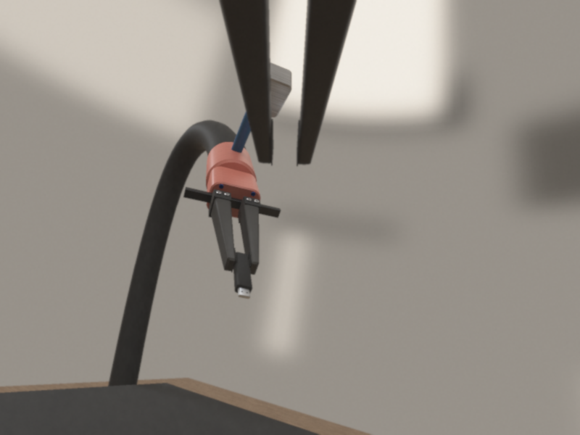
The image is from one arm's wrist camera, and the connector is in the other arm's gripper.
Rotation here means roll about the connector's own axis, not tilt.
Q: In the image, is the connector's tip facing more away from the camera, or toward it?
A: toward
